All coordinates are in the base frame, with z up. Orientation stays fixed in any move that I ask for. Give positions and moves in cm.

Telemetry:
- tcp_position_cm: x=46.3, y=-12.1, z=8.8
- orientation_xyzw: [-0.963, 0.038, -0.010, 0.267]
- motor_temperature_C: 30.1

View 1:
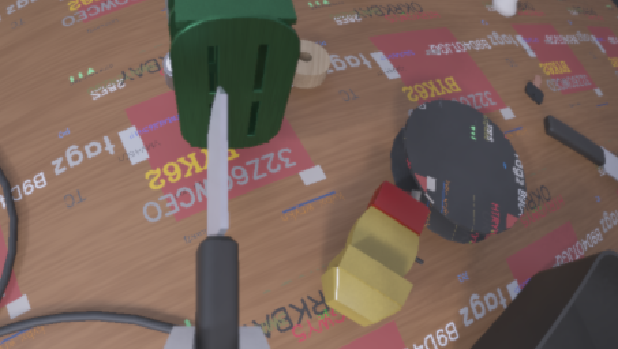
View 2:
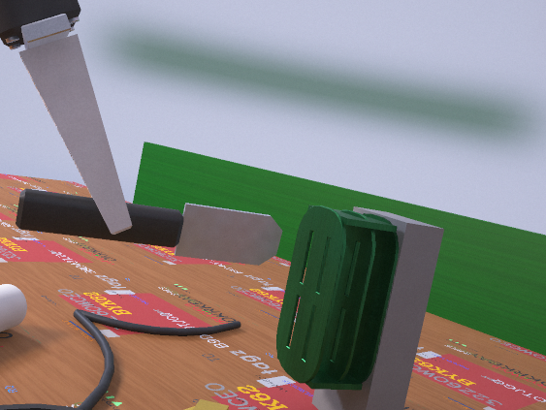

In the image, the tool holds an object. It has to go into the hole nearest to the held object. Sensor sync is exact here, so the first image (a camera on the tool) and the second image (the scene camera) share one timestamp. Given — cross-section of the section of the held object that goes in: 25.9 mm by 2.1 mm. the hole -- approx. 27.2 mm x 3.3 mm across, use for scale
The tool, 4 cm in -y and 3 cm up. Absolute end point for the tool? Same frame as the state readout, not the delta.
x=46.3, y=-16.1, z=11.8
